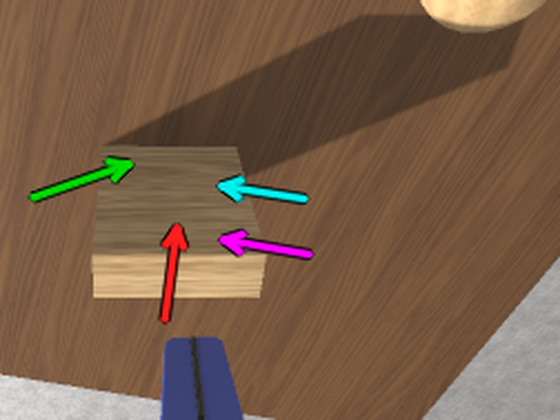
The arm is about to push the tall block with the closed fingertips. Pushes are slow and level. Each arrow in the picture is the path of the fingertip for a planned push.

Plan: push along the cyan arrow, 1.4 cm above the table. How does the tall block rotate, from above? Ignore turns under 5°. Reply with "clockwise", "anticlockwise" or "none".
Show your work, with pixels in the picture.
The push goes from [304, 198] to [222, 186].
In the picture, it goes mostly left.
The center of mass is at [172, 214]. Projected to the push's height, it's at [169, 180].
The push's line passes through the center of mass.
Pushing left, through the center of mass, slides it with almost no turn.
Answer: none
